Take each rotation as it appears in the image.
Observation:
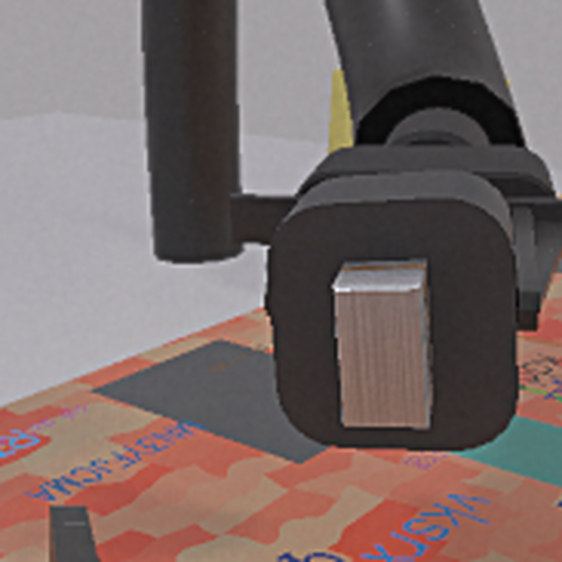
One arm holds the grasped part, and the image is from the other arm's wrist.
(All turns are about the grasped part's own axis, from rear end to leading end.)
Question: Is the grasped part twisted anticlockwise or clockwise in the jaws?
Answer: anticlockwise
